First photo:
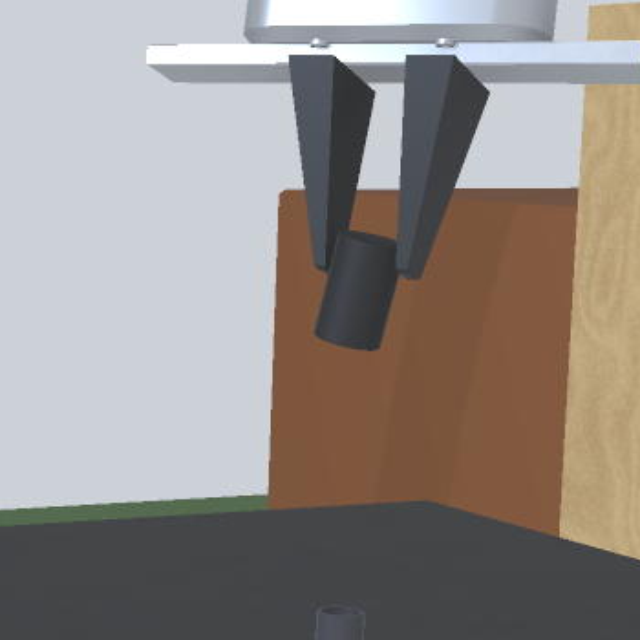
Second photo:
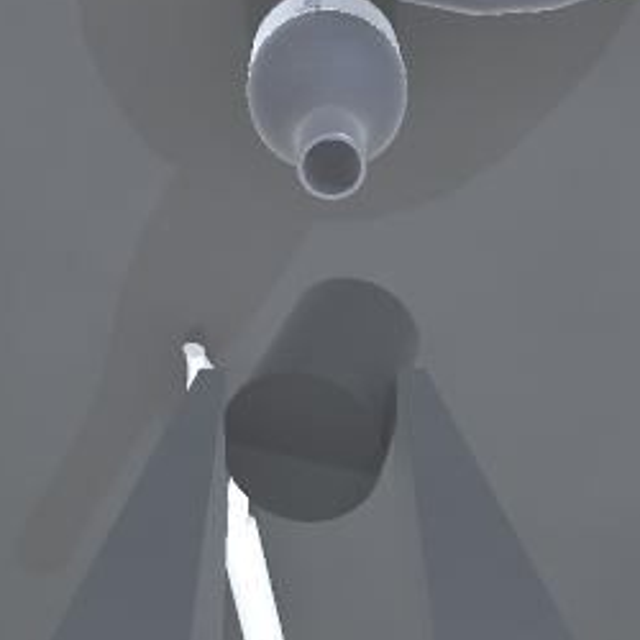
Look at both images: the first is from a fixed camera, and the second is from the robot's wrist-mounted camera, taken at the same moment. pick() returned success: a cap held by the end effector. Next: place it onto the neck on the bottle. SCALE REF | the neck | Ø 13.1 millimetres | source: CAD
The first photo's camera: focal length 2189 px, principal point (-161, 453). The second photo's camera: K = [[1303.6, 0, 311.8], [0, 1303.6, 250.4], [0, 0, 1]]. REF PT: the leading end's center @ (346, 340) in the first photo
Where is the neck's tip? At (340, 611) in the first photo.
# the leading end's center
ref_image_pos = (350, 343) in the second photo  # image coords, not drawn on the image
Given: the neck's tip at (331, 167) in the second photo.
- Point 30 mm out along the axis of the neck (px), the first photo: (345, 504)
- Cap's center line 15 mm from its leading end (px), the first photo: (360, 287)
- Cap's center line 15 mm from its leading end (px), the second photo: (325, 394)
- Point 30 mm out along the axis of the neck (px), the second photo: (335, 227)
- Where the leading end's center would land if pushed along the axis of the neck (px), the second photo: (336, 157)
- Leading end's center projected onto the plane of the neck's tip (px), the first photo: (335, 612)
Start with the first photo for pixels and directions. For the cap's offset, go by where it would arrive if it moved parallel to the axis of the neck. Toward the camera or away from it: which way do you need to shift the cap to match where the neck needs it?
Away
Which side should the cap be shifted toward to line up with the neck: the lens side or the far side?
the far side
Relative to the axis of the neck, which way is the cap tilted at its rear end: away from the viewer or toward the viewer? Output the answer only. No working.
Toward
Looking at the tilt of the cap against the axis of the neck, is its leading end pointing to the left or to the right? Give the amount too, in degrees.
Left, 12°
